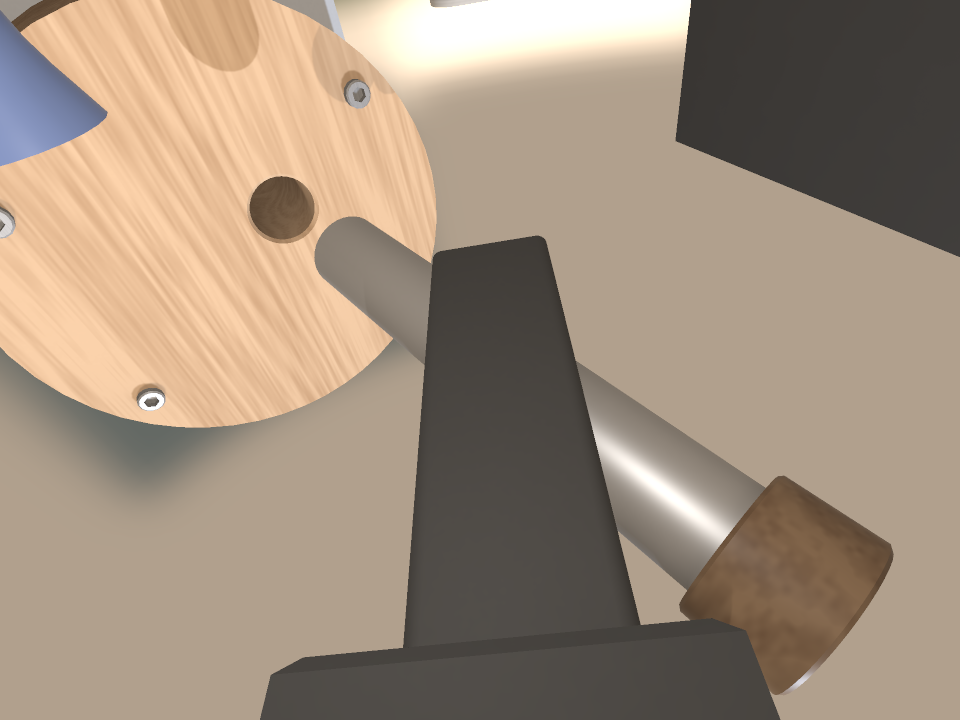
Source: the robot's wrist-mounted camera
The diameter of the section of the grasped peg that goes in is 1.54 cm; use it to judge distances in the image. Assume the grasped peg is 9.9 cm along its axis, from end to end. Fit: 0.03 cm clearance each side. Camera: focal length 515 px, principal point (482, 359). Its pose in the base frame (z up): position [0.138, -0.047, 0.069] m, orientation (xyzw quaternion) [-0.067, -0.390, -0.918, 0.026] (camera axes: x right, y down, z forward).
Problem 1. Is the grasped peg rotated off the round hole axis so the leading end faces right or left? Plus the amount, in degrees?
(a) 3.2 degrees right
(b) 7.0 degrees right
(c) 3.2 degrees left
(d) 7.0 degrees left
d
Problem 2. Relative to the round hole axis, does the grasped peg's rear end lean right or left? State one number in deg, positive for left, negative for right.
-7.0
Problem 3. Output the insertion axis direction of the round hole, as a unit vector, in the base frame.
[0.58, 0.82, 0.00]
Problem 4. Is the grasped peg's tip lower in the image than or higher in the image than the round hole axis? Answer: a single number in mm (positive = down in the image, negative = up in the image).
-0.6
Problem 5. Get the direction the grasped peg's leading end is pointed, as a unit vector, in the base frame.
[0.66, 0.74, -0.09]
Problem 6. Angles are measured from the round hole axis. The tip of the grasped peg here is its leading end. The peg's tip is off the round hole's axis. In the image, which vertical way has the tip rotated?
Up
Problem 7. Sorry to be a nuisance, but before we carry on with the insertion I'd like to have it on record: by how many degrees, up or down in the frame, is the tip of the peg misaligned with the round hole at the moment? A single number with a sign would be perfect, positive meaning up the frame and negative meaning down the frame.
+3.7°
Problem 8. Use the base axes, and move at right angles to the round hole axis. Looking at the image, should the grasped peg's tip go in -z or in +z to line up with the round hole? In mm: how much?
0.0 mm
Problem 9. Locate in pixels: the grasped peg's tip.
(348, 251)
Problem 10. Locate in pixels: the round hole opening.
(284, 209)
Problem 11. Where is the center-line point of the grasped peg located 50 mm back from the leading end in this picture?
(512, 376)
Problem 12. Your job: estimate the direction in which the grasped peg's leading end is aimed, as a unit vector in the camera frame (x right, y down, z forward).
[-0.66, -0.51, 0.54]
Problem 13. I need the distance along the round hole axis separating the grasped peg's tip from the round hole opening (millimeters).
32.0 mm
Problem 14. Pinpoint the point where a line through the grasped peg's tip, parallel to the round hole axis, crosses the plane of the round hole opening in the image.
(297, 204)
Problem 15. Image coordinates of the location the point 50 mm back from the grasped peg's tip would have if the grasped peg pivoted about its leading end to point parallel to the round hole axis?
(482, 376)
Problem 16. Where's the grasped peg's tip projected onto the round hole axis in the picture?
(333, 258)
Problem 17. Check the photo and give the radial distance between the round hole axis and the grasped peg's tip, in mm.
3.5 mm
